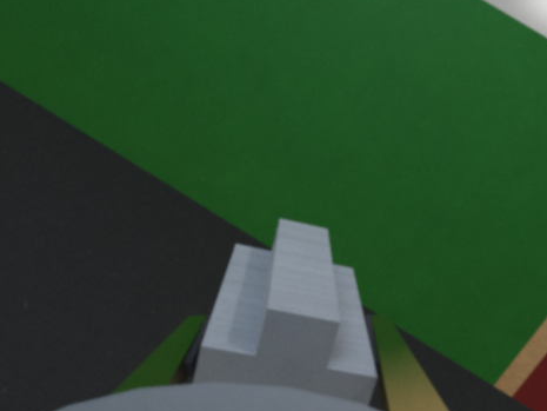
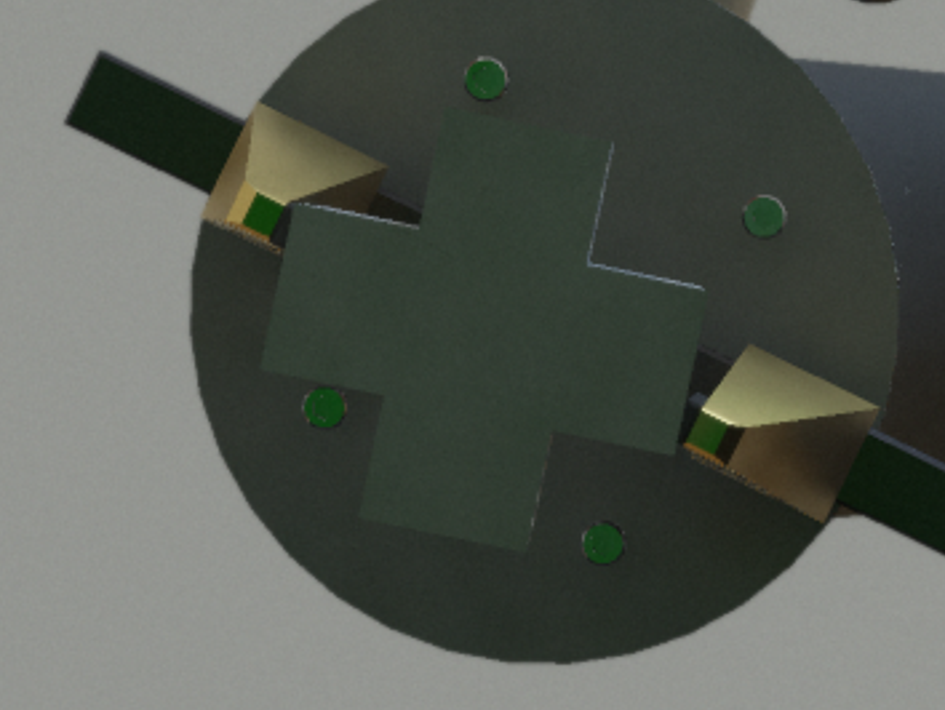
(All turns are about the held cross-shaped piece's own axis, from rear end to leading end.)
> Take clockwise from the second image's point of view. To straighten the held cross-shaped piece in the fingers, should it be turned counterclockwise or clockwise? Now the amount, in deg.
14° clockwise
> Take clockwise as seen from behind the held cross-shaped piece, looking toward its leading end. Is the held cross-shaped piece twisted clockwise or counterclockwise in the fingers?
clockwise
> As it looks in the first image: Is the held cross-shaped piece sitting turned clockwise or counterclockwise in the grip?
clockwise
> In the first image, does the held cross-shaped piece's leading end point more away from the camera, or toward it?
away
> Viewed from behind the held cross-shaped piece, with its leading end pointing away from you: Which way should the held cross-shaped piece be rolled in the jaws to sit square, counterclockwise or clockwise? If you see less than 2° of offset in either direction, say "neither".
counterclockwise
